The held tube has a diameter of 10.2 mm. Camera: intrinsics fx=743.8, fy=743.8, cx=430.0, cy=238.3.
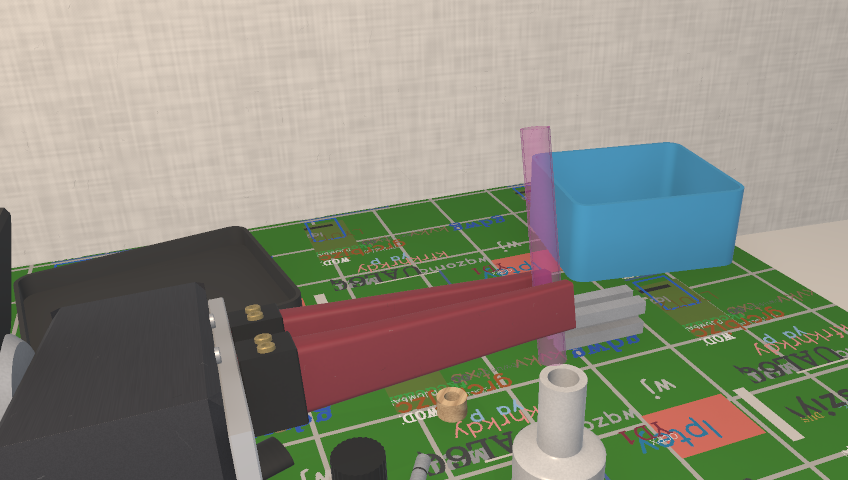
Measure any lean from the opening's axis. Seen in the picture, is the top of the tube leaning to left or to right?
left
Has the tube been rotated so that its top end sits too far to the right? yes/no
no
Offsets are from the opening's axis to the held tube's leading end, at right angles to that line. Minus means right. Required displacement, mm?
-4.3 mm
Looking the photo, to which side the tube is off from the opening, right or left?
Left
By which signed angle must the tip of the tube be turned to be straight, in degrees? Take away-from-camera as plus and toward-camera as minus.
+11°
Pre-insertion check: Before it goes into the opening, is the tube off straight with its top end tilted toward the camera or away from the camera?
Its top end is tilted 11° away from the camera.
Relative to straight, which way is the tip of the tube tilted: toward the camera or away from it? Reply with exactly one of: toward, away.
toward
